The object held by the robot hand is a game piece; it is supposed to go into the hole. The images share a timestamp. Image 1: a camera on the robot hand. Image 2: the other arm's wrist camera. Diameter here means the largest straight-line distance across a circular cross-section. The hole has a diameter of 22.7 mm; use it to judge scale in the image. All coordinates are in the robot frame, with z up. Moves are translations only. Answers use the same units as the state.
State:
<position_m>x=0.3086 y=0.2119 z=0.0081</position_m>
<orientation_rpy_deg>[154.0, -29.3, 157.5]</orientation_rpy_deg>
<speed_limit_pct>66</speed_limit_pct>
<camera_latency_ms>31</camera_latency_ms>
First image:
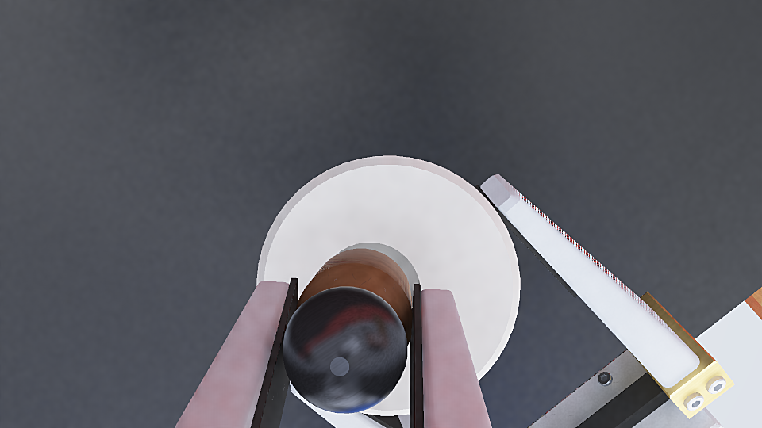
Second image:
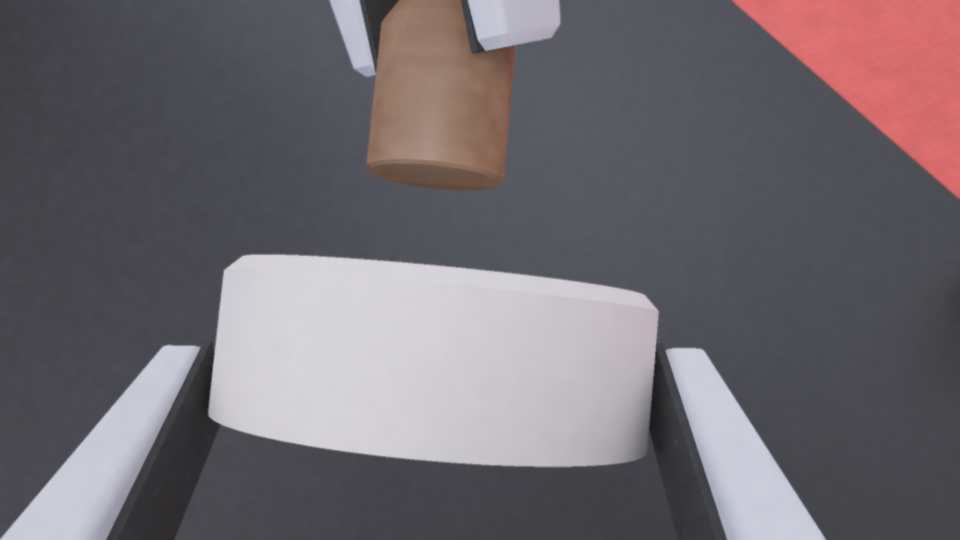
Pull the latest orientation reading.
[154.0, -29.3, 157.5]
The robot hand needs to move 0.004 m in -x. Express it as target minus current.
x=-0.0040 y=0.0000 z=0.0000
